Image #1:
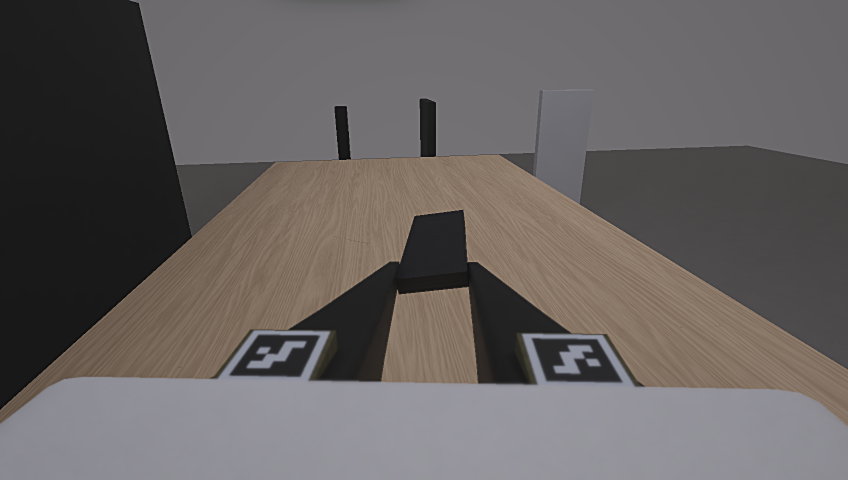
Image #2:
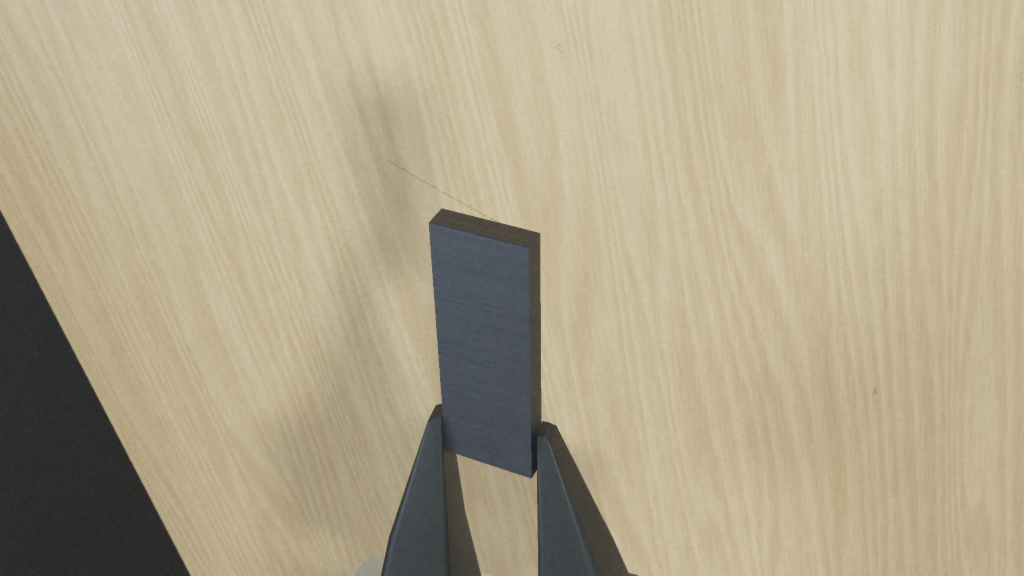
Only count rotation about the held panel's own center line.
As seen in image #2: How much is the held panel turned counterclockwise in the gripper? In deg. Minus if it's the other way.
-8
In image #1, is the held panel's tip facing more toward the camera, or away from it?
Away
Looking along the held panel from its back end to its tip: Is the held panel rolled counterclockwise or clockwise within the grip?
Counterclockwise
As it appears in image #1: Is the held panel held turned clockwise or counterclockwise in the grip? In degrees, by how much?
8 deg counterclockwise
